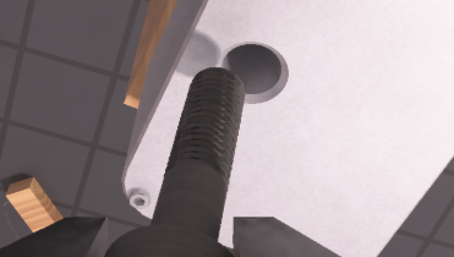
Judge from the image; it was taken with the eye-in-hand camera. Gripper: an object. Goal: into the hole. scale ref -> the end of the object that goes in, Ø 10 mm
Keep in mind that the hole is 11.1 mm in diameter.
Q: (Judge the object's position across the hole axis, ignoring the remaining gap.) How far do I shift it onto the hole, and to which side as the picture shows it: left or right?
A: 5.7 mm to the right

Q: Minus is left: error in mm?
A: -5.7 mm

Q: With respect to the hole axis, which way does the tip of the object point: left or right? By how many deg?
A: Right, 3.8°

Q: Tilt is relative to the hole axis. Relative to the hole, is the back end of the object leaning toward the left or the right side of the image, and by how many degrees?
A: Toward the left side, 3.8 degrees

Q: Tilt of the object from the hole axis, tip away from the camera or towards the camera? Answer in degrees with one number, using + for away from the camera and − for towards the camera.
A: +2.3

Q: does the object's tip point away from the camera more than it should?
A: yes
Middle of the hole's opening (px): (251, 73)
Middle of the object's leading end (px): (217, 89)
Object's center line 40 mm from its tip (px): (181, 245)
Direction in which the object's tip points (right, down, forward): [0.14, -0.53, 0.84]
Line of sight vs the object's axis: 33.0°
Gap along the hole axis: 6.9 mm
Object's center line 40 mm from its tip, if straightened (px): (200, 255)
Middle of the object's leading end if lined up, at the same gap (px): (249, 95)
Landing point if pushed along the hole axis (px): (220, 68)
